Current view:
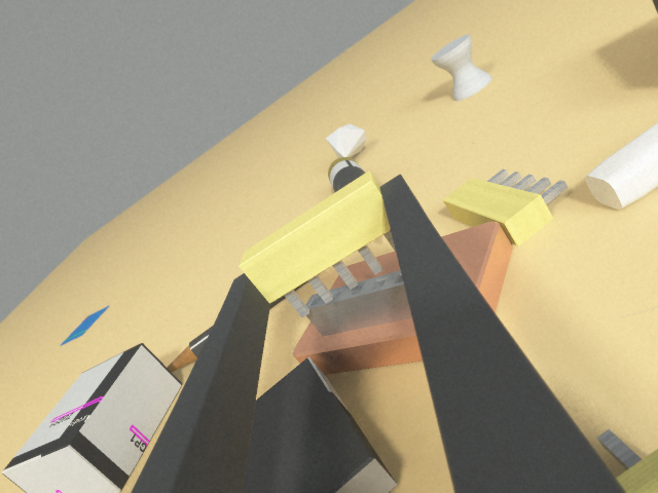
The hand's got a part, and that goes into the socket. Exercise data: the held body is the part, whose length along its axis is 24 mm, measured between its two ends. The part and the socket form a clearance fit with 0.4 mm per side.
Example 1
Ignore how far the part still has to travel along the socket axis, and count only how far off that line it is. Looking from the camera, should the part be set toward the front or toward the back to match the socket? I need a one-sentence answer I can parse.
It should be set toward the back.

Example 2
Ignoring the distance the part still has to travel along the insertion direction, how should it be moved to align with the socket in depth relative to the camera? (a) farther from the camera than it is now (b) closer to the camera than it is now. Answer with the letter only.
a

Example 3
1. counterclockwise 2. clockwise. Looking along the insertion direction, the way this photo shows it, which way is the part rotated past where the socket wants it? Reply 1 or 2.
1
